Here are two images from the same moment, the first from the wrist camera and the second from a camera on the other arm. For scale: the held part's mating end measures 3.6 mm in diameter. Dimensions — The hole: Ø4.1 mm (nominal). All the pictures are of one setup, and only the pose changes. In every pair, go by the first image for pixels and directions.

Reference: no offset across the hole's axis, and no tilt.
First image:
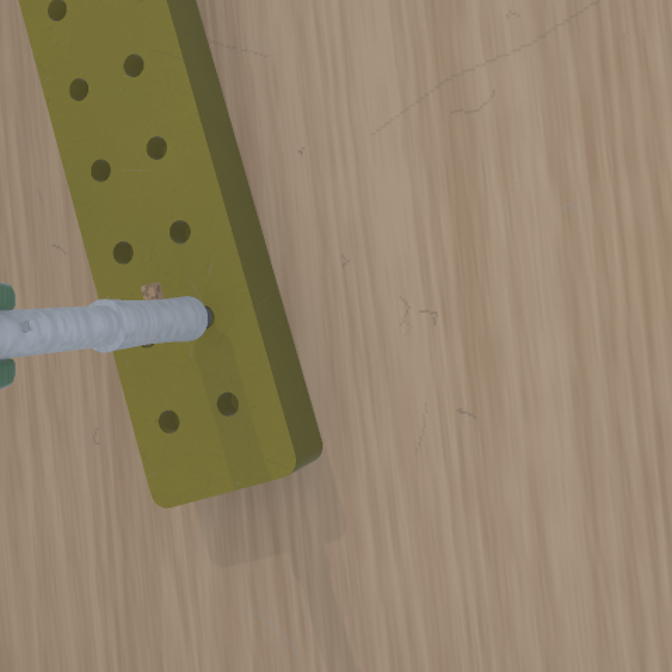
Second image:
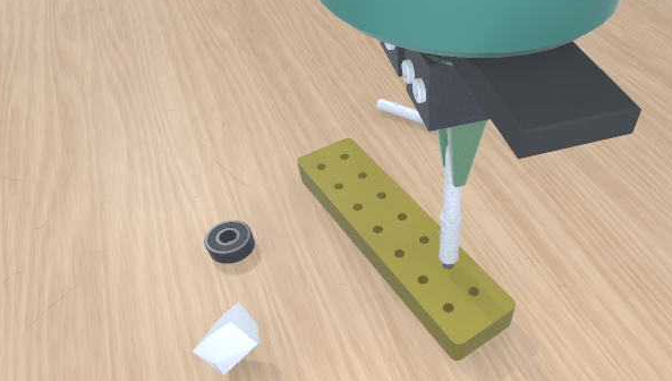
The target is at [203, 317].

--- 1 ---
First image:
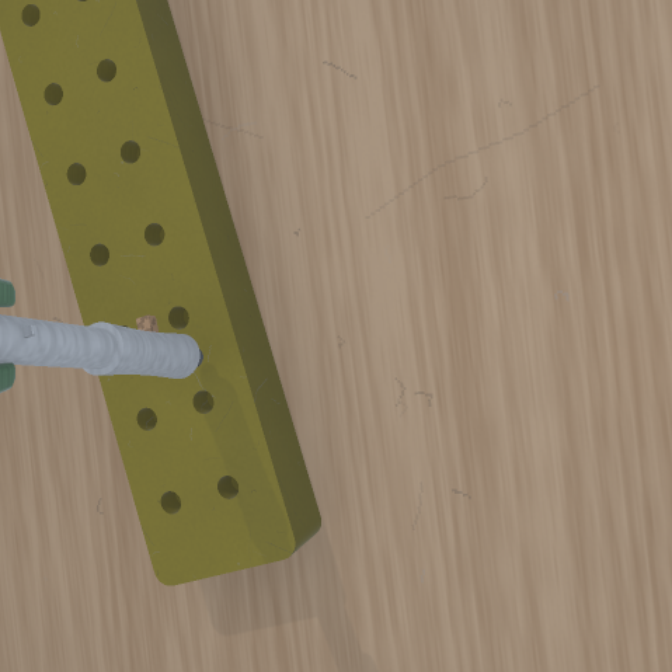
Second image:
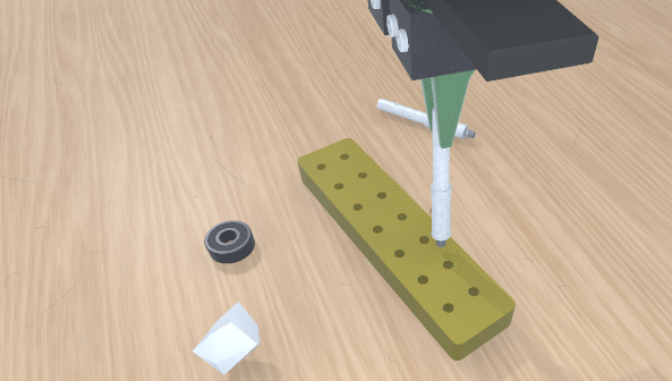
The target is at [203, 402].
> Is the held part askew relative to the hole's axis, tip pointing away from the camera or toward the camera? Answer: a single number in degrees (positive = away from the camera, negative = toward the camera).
+4.4
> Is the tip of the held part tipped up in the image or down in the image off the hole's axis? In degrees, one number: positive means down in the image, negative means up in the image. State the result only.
+8.7
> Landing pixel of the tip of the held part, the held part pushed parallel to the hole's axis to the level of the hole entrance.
[202, 355]
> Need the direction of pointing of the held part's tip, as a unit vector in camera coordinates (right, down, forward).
[0.23, 0.14, 0.96]

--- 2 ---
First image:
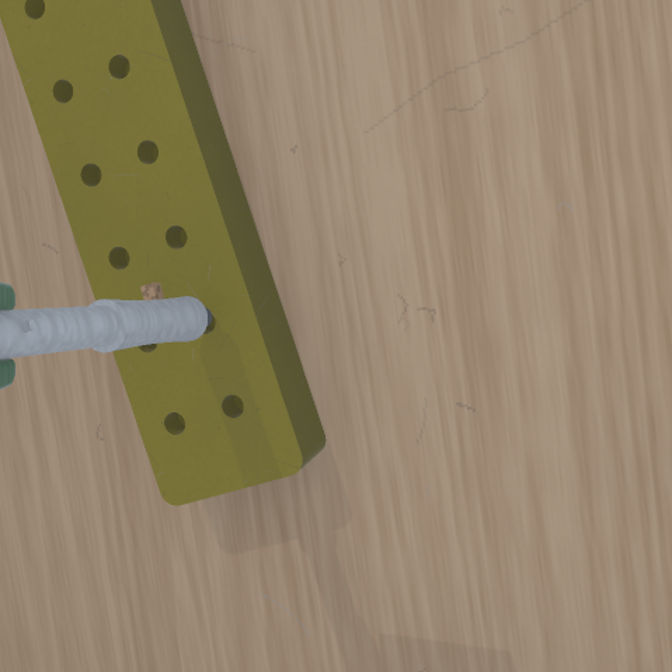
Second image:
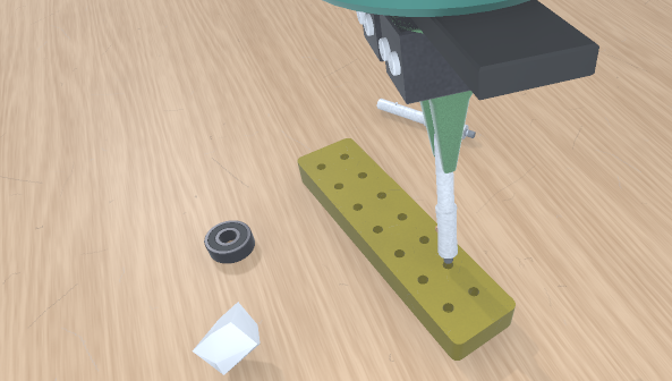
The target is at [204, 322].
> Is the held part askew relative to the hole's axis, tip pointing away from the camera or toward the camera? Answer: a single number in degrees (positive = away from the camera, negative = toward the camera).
-0.5
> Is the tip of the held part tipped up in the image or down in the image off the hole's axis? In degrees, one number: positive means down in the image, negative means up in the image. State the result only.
+5.9
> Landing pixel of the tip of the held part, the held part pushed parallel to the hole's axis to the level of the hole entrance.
[206, 316]
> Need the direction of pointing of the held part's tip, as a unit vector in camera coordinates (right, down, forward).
[0.27, 0.00, 0.96]
